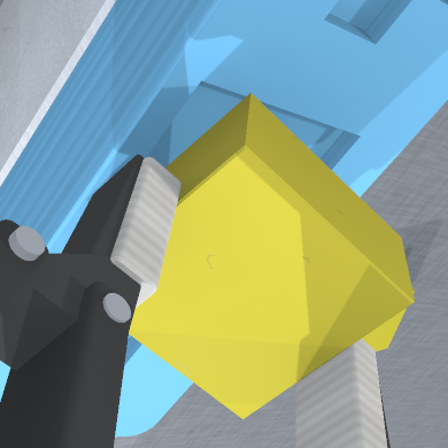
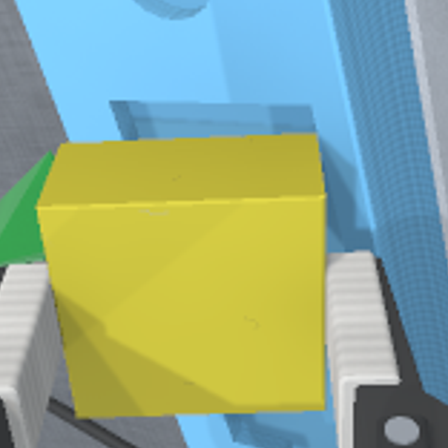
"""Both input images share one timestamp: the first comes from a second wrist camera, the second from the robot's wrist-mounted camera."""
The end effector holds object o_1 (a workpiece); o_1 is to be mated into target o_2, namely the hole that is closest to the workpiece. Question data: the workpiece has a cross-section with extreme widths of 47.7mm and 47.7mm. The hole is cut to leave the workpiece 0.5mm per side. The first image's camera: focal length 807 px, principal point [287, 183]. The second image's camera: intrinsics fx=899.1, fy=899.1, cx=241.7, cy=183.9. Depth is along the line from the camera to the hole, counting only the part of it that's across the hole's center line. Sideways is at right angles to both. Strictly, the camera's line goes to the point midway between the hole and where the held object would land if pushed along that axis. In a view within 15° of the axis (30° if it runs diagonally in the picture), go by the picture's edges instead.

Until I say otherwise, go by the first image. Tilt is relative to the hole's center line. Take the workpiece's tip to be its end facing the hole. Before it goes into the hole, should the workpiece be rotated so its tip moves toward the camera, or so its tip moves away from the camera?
It should be rotated so its tip moves toward the camera.
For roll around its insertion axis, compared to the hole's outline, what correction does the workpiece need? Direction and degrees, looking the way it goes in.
Counterclockwise 11°
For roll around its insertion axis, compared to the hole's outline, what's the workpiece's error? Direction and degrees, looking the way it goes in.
Clockwise 11°
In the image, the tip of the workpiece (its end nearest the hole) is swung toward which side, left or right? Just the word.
right
